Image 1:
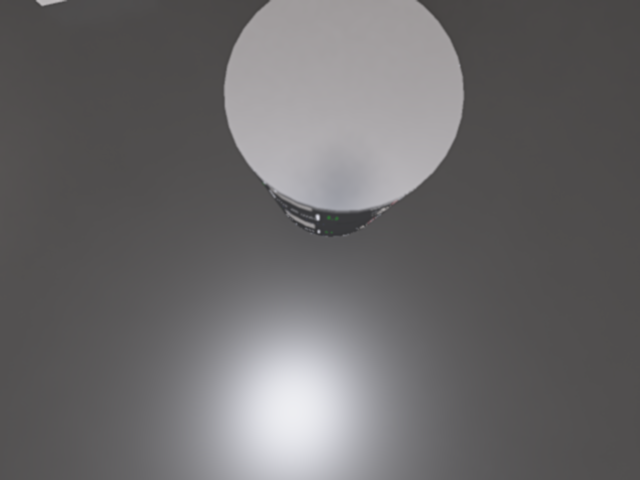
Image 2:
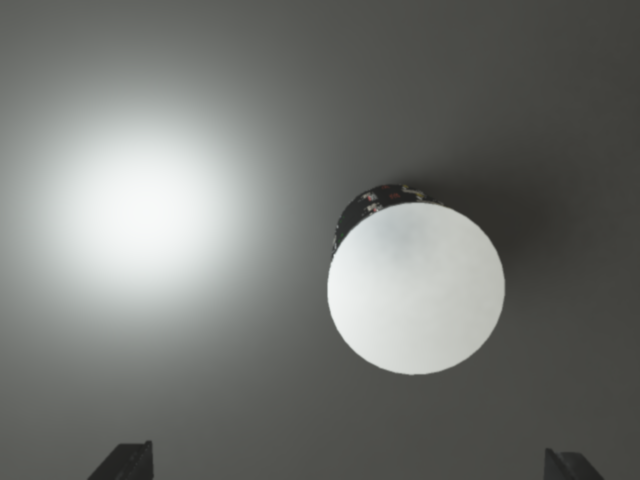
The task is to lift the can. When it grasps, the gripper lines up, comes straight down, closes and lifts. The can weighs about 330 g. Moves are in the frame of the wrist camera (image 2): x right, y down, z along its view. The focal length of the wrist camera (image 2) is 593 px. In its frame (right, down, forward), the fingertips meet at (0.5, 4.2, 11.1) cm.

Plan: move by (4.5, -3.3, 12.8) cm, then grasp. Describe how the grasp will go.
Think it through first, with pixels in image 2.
Open fingertips: (352, 261) and (535, 262)
Their height above the table: 10.4 cm
Way in: a finger hits the can at (350, 279).
Answer: A finger hits the can on the way in.

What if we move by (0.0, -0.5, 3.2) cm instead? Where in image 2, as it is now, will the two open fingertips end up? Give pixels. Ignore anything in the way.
(189, 391) and (493, 396)
